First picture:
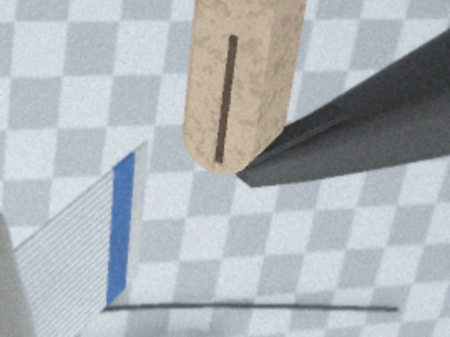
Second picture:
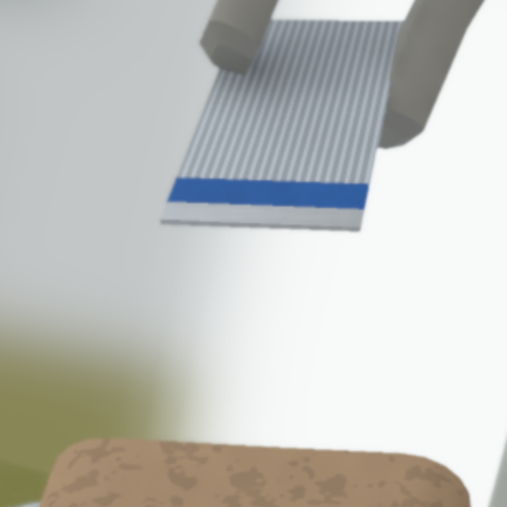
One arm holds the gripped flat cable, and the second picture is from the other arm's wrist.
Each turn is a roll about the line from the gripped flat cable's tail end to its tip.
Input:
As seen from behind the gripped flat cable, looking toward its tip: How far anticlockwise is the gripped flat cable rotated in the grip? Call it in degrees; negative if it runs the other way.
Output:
-27.9
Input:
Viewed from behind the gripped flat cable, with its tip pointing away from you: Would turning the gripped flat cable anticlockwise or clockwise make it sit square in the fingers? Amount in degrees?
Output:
27.9 deg anticlockwise
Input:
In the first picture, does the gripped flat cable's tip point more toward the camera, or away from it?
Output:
Away
